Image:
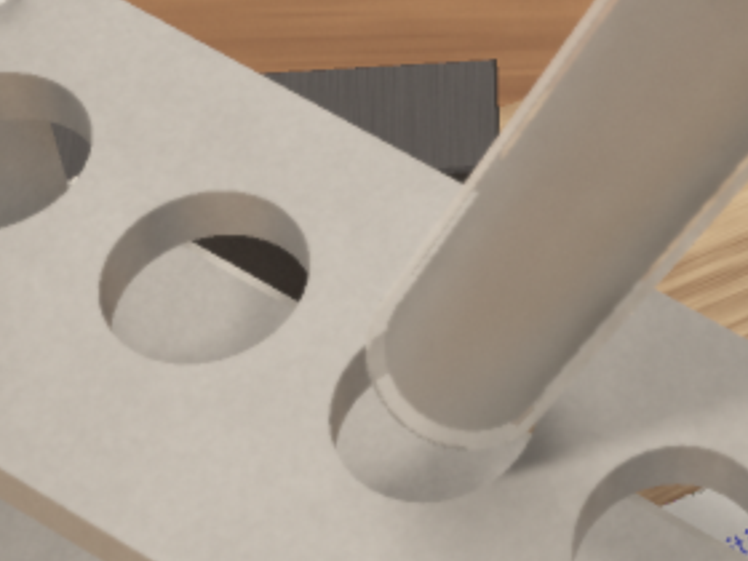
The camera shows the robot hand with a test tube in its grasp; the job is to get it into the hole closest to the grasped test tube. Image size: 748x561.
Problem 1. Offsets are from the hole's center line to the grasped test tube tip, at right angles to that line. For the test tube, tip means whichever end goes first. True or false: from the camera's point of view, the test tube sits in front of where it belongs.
True
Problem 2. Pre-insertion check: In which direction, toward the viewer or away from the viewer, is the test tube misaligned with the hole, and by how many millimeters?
Toward the viewer, 0.7 mm
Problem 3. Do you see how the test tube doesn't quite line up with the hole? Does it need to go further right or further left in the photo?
It needs to go further left.
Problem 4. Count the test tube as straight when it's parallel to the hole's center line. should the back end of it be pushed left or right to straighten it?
left
